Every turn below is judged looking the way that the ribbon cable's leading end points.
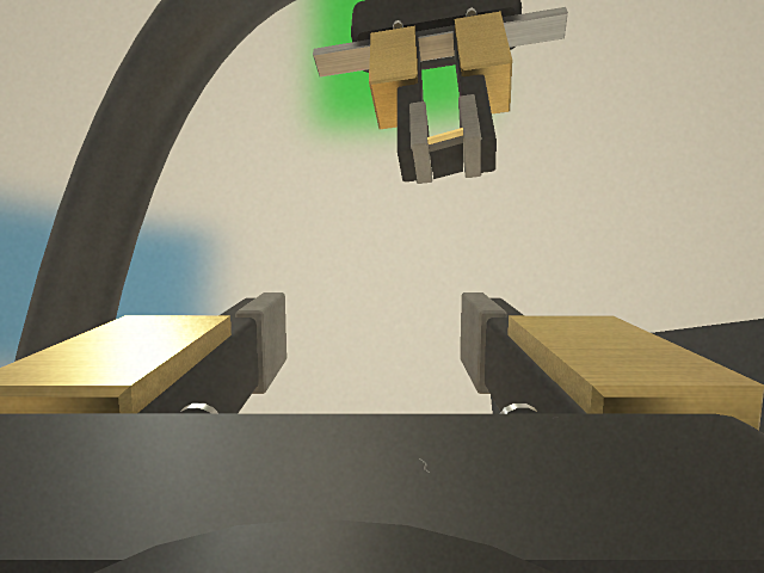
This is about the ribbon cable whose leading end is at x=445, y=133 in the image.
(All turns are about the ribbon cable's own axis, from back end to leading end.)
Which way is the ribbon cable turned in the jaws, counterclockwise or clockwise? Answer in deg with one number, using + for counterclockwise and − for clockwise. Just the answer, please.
-9
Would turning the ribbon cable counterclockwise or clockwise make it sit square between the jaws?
Counterclockwise
